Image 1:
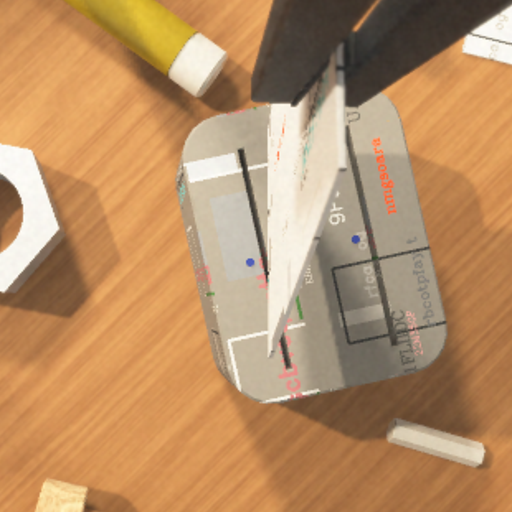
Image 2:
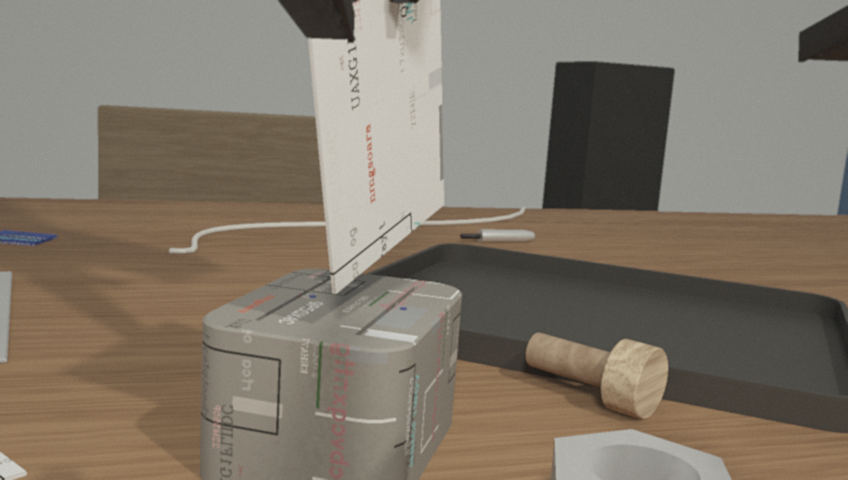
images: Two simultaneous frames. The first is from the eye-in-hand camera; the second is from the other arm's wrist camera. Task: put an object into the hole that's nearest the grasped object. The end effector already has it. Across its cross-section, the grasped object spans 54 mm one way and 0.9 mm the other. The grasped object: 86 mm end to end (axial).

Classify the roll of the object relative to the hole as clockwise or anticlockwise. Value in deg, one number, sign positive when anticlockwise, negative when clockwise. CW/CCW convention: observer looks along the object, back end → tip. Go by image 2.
-14.5
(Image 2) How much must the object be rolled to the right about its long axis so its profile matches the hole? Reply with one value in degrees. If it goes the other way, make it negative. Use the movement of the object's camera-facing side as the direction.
+14.5
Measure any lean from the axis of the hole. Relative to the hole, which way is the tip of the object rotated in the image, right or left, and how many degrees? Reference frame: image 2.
Right, 5.8 degrees
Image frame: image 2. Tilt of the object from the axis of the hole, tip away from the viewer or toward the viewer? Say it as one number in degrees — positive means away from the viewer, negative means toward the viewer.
+17.6
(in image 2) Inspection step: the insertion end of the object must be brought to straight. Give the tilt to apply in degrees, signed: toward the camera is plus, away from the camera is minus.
17.6°
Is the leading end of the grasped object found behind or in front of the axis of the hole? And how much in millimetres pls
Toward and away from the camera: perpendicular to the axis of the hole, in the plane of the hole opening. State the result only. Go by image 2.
in front, 3.8 mm
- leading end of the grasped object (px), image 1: (269, 239)
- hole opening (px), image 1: (265, 259)
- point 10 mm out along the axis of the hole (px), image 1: (271, 256)
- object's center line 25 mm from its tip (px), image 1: (282, 189)
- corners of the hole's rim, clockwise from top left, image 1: (238, 152), (244, 151), (291, 365), (285, 366)
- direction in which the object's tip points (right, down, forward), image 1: [0.04, 0.33, 0.94]
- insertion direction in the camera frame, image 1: [-0.02, 0.01, 1.00]
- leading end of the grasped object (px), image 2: (393, 245)
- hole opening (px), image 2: (390, 307)
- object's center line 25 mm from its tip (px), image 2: (388, 157)
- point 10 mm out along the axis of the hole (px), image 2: (392, 271)
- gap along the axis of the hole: 17.8 mm
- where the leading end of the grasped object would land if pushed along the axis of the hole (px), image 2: (389, 311)
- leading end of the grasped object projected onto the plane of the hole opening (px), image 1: (258, 244)
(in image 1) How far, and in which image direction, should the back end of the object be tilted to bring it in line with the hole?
3.2° to the right
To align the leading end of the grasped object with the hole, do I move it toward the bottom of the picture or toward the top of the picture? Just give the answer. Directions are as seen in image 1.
down
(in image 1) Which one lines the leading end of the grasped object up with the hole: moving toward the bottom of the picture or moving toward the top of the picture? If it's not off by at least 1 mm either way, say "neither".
down
